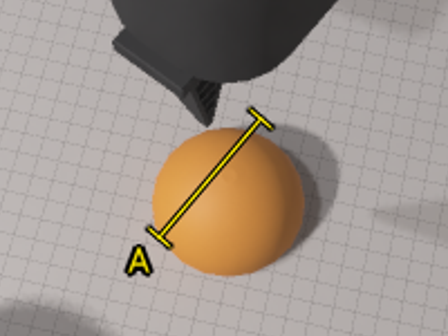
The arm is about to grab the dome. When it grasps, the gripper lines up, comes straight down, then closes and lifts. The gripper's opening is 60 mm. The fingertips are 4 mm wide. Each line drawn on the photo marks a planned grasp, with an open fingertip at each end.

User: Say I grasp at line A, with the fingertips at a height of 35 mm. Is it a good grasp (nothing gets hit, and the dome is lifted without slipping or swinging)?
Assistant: No
